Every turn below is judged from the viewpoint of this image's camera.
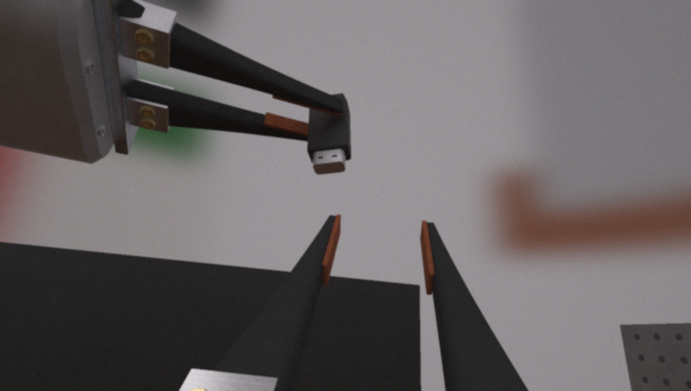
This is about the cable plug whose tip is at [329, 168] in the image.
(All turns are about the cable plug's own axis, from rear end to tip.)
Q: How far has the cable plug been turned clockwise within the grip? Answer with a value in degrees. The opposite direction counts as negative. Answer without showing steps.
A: -31

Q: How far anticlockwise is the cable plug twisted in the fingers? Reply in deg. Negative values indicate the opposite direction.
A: 31
